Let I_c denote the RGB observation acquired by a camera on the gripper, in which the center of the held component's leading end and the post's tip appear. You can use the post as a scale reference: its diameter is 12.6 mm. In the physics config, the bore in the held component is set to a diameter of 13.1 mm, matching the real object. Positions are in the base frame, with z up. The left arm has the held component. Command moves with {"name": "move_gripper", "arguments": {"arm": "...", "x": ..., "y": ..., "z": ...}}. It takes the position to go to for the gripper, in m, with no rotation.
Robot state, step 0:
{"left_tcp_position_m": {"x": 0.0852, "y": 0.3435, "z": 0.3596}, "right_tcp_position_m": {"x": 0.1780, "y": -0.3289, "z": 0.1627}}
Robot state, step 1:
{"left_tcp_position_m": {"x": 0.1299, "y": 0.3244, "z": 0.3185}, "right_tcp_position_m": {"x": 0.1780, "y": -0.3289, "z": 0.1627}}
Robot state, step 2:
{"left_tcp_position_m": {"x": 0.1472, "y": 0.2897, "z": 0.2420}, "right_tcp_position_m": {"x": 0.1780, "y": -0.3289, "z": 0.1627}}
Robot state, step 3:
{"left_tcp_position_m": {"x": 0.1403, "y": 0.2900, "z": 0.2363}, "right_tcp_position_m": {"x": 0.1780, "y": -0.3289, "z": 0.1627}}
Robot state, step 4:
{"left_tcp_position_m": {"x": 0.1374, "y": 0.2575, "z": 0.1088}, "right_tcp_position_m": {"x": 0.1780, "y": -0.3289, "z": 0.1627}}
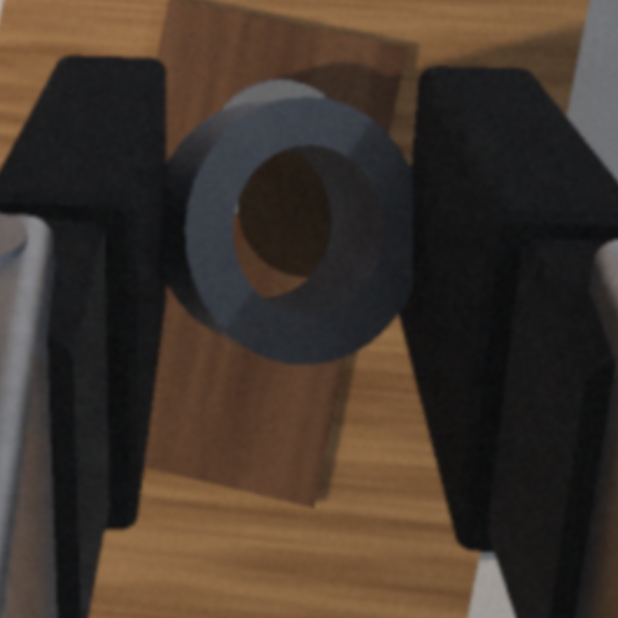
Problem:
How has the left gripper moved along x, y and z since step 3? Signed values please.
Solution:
{"x": -0.0029, "y": -0.0325, "z": -0.1275}
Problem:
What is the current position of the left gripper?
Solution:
{"x": 0.1374, "y": 0.2575, "z": 0.1088}
